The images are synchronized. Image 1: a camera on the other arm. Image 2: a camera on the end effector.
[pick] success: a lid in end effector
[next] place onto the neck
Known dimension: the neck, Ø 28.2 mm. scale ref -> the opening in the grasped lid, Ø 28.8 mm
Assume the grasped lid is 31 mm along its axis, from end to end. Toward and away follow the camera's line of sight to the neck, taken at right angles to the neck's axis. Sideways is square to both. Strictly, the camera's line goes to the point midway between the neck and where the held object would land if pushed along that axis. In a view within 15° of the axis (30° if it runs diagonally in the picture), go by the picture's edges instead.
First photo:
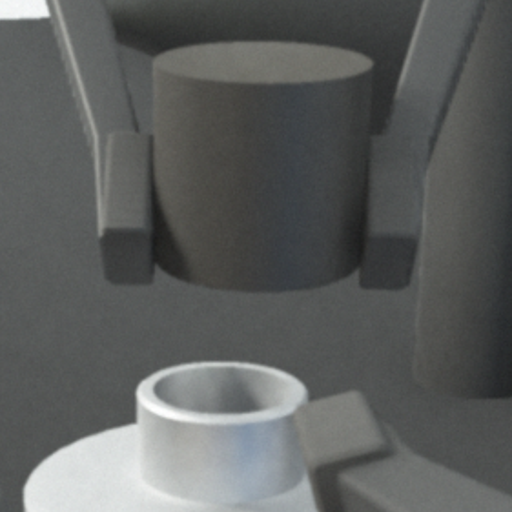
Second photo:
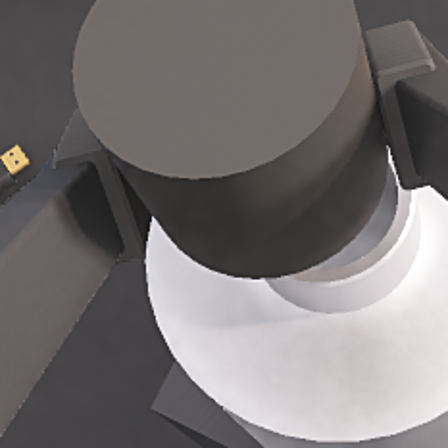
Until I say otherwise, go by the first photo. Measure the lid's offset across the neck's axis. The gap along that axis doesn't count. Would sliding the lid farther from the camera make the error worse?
Yes
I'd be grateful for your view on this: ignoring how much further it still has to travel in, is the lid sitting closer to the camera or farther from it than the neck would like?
farther
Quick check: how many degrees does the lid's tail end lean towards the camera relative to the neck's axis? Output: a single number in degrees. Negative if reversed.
2
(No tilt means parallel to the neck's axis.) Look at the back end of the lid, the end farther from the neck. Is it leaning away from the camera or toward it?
Toward it
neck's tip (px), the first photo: (222, 389)
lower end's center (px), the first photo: (256, 259)
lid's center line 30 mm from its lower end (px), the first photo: (262, 66)
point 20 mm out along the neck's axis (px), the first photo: (224, 270)
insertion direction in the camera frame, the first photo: [0.00, 0.90, 0.43]
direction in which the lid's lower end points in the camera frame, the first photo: [0.00, 0.89, 0.46]
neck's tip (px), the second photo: (322, 197)
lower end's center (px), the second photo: (267, 165)
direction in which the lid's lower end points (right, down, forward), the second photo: [0.21, 0.47, 0.86]
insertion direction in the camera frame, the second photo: [0.20, 0.44, 0.88]
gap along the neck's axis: 21.2 mm
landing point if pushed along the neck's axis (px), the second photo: (293, 221)
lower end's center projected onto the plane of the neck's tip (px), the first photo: (253, 384)
